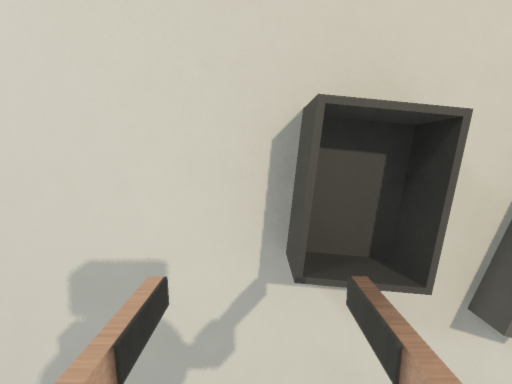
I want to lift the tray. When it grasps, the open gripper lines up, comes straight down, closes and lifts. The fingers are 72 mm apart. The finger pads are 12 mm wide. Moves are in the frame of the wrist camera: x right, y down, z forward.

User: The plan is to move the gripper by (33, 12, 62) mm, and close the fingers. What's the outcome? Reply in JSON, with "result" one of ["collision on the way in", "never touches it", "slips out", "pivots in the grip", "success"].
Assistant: {"result": "collision on the way in"}
